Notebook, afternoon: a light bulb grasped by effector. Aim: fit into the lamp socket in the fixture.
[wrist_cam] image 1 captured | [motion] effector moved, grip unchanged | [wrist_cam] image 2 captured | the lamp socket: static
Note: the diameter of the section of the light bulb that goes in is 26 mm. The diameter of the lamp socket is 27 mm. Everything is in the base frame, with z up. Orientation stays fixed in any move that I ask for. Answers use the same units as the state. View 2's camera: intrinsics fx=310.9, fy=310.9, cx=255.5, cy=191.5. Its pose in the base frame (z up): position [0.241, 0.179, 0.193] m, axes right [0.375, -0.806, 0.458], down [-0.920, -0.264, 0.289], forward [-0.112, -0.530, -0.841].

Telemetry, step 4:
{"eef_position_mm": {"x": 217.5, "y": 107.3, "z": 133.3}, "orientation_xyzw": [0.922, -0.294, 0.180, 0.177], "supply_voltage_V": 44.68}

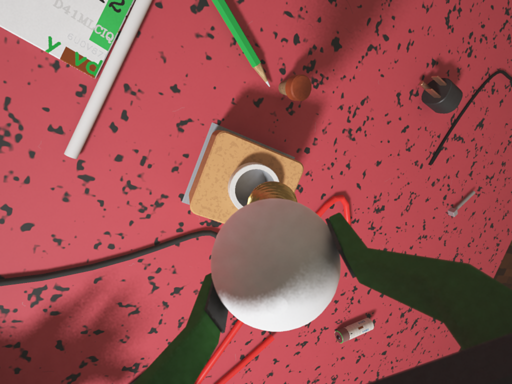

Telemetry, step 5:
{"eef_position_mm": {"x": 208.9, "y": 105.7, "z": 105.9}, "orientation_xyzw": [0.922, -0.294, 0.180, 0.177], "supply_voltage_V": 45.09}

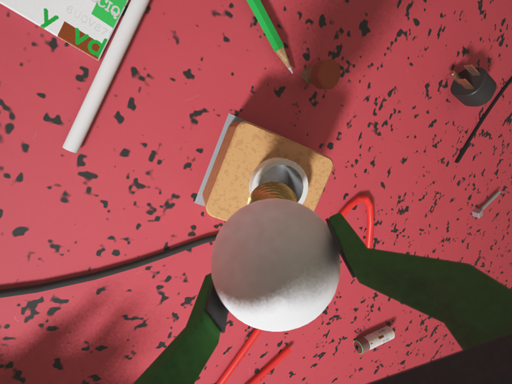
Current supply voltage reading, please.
45.09 V

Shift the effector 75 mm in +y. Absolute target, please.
{"x": 208.9, "y": 180.7, "z": 105.9}

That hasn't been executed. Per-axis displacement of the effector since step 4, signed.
{"x": -8.6, "y": -1.6, "z": -27.4}
